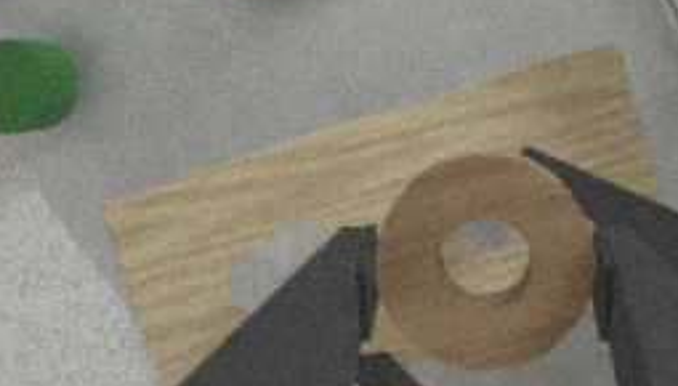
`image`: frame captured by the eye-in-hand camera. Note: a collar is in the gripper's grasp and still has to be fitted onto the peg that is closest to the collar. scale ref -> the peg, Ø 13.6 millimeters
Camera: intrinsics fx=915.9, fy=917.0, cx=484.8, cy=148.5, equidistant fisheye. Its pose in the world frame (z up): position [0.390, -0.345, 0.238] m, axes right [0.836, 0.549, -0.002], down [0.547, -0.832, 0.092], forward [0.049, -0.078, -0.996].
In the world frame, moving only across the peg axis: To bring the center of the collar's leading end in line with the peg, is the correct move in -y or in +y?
+y
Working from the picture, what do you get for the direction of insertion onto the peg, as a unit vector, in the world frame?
[0.00, 0.00, -1.00]
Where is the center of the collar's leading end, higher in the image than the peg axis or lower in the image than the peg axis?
lower
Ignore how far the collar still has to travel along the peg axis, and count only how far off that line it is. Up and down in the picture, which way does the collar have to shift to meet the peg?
Up
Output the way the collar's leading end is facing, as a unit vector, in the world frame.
[0.01, -0.01, -1.00]
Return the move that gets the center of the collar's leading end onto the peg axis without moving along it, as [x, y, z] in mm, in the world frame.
[-0.8, 1.5, 0.0]
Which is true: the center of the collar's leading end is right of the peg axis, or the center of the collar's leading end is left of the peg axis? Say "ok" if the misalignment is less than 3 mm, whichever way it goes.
ok
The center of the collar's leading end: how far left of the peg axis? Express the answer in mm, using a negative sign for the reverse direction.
0.2
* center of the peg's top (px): [486, 217]
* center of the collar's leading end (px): [485, 251]
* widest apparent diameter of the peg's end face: 64 px
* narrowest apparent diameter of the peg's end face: 63 px
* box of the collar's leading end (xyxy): [383, 149, 586, 349]
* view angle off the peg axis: 10°
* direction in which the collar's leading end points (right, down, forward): [0.00, -0.08, 1.00]
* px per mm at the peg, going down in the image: 4.7
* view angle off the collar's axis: 11°
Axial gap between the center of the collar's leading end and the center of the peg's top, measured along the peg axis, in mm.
Unclear when looking along the axis: probably 22 to 42 mm. A side view would help.
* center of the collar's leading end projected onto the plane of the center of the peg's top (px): [485, 225]
